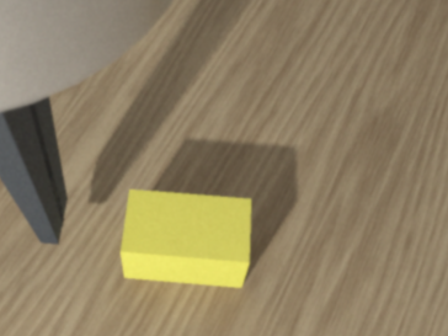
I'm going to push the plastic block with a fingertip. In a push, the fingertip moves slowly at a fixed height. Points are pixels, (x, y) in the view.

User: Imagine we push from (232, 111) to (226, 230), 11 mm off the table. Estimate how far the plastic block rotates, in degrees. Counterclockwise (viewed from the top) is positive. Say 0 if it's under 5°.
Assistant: -34
